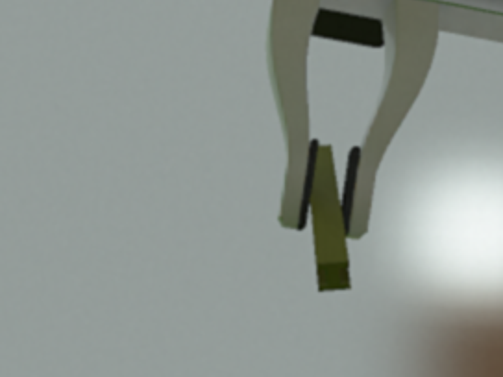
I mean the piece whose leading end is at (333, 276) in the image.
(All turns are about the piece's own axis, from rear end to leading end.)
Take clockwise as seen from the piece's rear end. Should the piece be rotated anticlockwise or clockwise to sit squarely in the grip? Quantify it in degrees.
16 degrees anticlockwise
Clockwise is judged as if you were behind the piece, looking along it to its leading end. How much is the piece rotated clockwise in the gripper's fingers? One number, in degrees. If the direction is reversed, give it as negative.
16
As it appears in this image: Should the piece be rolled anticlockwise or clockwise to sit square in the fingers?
clockwise
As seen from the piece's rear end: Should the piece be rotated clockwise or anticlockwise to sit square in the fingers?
anticlockwise
